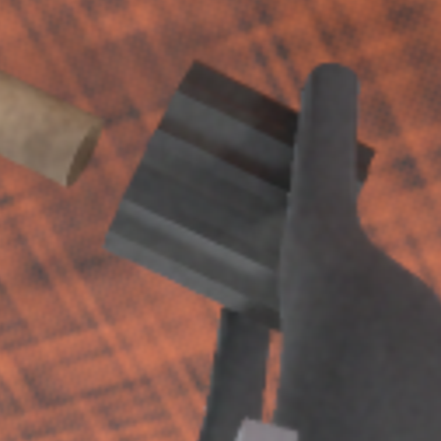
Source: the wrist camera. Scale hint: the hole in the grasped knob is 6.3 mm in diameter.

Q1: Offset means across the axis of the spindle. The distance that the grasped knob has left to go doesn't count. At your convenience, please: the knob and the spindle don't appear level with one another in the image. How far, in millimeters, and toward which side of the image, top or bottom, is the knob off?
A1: Toward the top, 2 mm

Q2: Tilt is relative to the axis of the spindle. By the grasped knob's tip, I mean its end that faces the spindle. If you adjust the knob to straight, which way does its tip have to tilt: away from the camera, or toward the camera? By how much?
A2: Away from the camera, 7 degrees

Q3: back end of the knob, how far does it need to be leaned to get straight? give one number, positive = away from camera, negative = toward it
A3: -7°

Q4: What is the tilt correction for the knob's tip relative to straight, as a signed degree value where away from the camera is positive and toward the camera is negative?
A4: +7°

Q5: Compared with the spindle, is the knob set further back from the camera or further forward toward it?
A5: Further back
